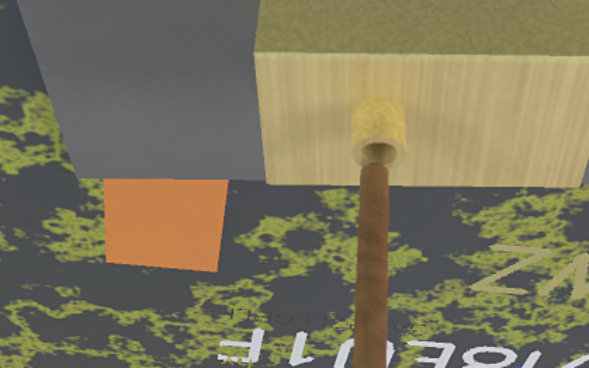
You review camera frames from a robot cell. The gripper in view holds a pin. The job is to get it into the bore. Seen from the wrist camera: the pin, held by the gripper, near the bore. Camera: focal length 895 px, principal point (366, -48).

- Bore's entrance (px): (378, 153)
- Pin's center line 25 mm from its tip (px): (370, 335)
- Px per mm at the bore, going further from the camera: 4.1
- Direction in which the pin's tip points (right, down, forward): [0.03, -0.66, 0.75]
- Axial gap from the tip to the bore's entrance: 0.2 mm
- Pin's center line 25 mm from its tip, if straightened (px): (376, 335)
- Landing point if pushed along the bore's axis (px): (374, 167)
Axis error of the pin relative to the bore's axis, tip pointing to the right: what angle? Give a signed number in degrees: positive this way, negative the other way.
2
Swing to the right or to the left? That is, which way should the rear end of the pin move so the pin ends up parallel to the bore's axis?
Right
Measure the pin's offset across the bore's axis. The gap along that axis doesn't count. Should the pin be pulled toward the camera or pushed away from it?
pulled
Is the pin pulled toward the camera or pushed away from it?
pushed
